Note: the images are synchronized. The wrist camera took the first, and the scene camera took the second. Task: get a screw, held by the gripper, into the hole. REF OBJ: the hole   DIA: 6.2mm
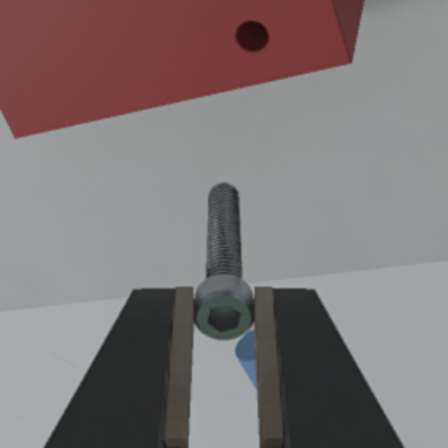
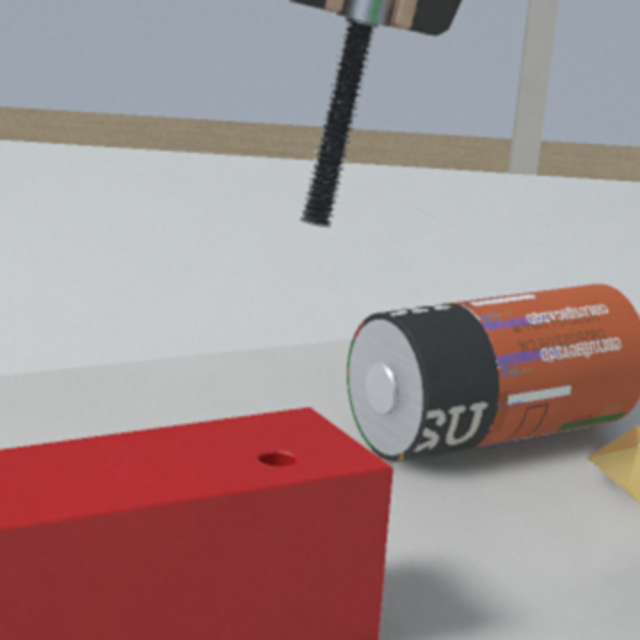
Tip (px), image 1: (223, 195)
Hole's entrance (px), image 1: (252, 36)
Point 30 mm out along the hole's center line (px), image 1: (220, 116)
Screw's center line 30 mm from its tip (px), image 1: (223, 307)
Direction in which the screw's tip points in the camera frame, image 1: [0.00, -0.45, 0.89]
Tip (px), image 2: (314, 224)
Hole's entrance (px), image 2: (277, 458)
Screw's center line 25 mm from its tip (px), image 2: (356, 45)
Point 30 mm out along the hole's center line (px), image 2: (286, 278)
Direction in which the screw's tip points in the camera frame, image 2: [-0.21, 0.91, 0.36]
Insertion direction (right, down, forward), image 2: [-0.03, 0.87, 0.48]
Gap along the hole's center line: 40.4 mm
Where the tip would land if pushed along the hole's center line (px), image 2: (300, 477)
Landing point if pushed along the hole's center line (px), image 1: (265, 77)
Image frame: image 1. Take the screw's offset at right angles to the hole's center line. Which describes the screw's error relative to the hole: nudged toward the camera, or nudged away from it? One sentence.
It's nudged away from the camera.
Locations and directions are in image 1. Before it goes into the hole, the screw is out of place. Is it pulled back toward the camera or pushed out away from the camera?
Pushed out
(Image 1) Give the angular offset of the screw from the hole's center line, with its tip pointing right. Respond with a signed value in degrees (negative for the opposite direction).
-9
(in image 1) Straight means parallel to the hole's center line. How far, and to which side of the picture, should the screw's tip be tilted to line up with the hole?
9° to the right
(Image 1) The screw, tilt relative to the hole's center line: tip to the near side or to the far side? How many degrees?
Far side, 10 degrees
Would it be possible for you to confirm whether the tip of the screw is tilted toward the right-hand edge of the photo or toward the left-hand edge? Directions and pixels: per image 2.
It is tilted toward the left-hand edge.
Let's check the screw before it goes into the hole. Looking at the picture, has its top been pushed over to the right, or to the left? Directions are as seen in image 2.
Right
